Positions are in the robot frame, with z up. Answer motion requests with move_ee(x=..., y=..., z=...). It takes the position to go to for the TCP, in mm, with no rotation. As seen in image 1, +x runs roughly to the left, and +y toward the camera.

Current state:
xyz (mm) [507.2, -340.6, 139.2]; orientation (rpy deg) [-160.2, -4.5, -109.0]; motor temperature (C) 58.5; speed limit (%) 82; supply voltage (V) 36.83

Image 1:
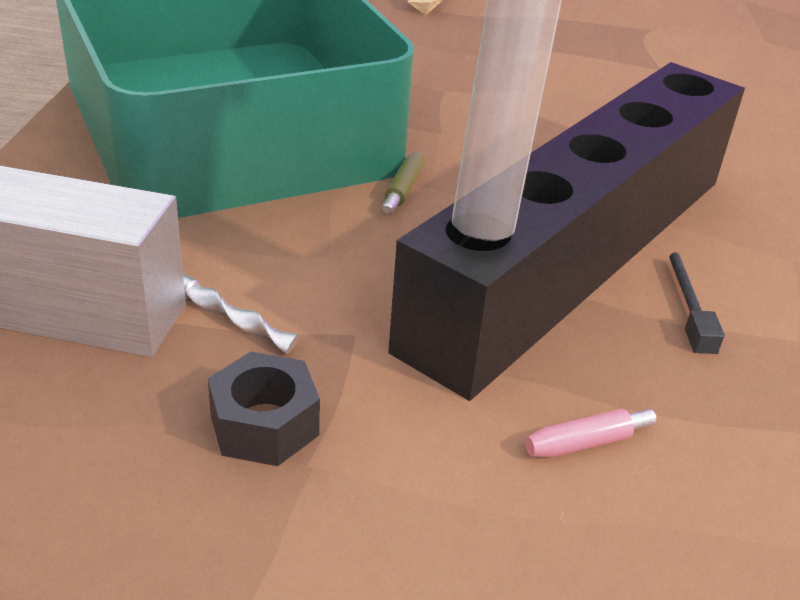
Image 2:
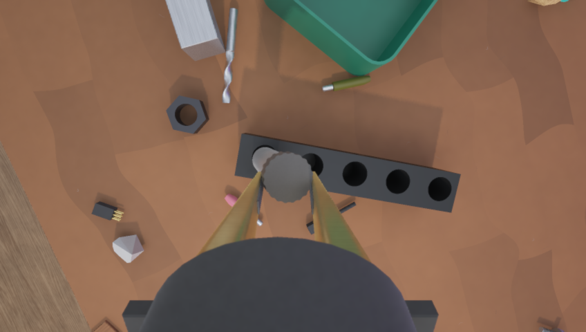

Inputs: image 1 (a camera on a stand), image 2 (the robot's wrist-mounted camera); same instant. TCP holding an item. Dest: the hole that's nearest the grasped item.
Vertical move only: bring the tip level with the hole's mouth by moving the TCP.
move_ee(x=507.2, y=-340.6, z=136.6)
